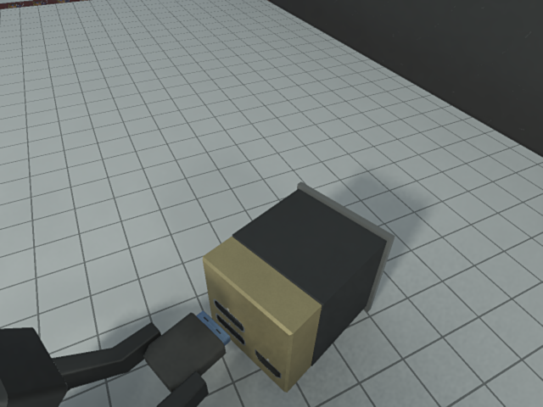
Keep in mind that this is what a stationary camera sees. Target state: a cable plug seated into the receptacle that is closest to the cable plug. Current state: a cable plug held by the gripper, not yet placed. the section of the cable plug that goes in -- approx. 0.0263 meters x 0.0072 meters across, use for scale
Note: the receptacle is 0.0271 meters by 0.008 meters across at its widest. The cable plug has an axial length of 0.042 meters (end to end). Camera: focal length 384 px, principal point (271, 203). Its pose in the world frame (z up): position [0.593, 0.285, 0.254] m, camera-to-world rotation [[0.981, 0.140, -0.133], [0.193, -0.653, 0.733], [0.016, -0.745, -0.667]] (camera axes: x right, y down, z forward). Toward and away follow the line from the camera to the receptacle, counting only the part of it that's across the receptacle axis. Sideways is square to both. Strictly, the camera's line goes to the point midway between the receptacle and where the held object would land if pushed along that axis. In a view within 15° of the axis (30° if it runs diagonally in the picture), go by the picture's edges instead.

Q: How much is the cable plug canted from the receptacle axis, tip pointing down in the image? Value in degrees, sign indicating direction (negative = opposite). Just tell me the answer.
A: 0
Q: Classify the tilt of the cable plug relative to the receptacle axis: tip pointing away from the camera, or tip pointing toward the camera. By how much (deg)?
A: 0°
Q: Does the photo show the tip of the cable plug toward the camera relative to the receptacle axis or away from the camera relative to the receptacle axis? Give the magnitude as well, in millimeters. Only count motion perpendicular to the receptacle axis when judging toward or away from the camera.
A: 0.3 mm toward
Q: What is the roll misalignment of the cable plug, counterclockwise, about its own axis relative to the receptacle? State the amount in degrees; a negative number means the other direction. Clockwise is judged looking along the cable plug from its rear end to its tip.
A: 0
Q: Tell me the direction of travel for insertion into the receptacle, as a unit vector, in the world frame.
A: [0.54, 0.84, 0.00]
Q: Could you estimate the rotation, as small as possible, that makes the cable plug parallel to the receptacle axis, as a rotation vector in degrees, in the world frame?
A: [0, 0, 0]
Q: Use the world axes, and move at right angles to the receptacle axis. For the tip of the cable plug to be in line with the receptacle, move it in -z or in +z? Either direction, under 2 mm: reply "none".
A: none
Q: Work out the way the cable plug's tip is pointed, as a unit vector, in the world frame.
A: [0.54, 0.84, 0.00]
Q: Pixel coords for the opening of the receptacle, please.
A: (228, 315)
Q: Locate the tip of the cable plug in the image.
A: (216, 325)
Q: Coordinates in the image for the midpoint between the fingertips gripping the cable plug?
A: (178, 356)
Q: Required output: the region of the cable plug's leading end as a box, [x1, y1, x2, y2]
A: [202, 310, 230, 340]
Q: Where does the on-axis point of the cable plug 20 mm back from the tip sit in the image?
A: (190, 347)
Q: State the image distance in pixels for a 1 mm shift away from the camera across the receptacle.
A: 0.5
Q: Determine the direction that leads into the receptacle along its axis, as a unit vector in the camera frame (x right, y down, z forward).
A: [0.69, -0.47, 0.55]
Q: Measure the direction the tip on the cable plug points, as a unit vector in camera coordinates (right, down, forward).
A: [0.69, -0.47, 0.55]
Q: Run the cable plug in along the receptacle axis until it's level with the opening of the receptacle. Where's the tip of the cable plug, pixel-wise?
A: (228, 315)
